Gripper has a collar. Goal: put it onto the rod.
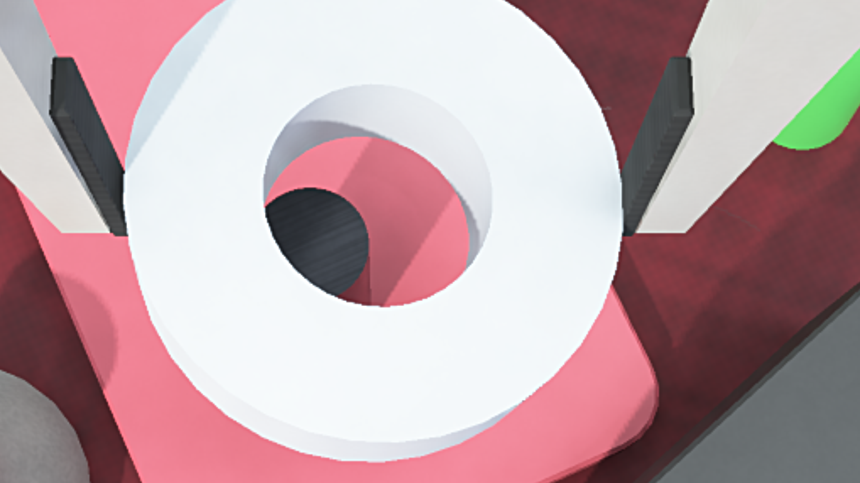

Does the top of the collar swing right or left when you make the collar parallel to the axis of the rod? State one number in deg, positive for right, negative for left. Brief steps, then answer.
Bottom at (365, 237)
10 mm back along its center line: (374, 208)
If it were straight, that would be at (364, 207)
The difference has a component of 10.4 px right
At about 9.04 px/mm, that's 10.4 / 9.04 = 1.2 mm
Its top leans asin(1.2 / 10) = 7° that way, so its bottom points left
=> -7
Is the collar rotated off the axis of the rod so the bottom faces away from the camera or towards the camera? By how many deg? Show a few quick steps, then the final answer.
If it were straight, the collar would be seen about 19° from end-on
It's seen about 19° from end-on
Its top leans 19 - 19 = 0°
=> 0 degrees
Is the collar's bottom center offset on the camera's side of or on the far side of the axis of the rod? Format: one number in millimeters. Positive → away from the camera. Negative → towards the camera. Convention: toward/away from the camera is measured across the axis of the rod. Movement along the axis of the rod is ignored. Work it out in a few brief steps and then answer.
Bottom at (365, 237), rod at (309, 244)
Gap along the axis ≈ 5.5 mm
Pushed straight on, it lands at (365, 251)
Its miss has a component of 12.9 px towards the camera
Scale that way ≈ 7.85 px/mm
Offset = 12.9 / 7.85 = 1.6 mm
=> -1.6
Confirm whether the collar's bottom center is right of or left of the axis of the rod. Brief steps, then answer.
Bottom at (365, 237), rod at (309, 244)
Gap along the axis ≈ 5.5 mm
Pushed straight on, it lands at (365, 251)
Its miss has a component of 55.2 px right
Scale that way ≈ 8.15 px/mm
Offset = 55.2 / 8.15 = 6.8 mm
=> Right
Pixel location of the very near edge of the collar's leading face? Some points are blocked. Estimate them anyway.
(388, 461)
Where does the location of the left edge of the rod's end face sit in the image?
(249, 250)
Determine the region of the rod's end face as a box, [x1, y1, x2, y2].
[249, 187, 369, 302]
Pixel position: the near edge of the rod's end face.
(315, 302)
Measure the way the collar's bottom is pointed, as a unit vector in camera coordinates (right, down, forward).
[-0.12, 0.13, 0.98]
